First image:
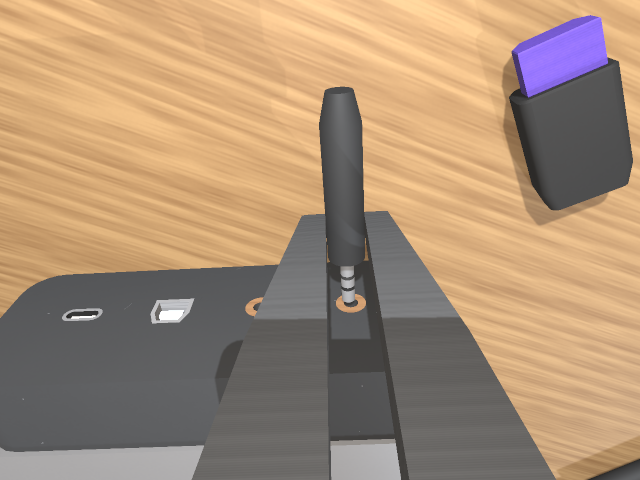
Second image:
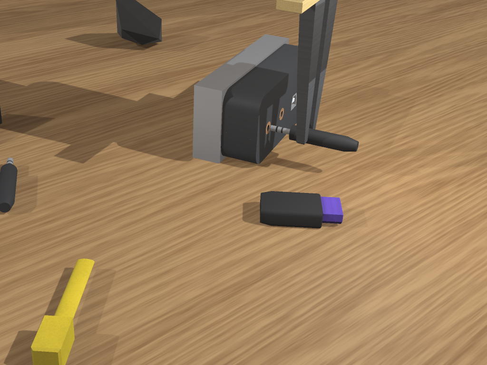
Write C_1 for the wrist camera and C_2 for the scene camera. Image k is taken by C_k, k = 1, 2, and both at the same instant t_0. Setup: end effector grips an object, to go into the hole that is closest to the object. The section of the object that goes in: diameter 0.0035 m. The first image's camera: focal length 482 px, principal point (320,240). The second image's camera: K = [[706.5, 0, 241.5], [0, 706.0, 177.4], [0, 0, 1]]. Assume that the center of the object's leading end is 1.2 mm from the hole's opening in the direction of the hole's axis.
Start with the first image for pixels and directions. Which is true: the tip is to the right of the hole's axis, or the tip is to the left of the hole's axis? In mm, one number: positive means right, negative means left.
-0.6
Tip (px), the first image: (348,299)
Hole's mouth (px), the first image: (350,302)
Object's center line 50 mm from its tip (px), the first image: (340,116)
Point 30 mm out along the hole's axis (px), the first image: (347,203)
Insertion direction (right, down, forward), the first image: [0.06, 0.86, 0.51]
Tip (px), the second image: (270,127)
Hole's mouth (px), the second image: (268,127)
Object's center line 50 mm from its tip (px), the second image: (348,144)
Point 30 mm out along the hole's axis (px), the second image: (314,138)
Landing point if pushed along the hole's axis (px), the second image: (268,127)
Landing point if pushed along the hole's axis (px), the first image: (348,303)
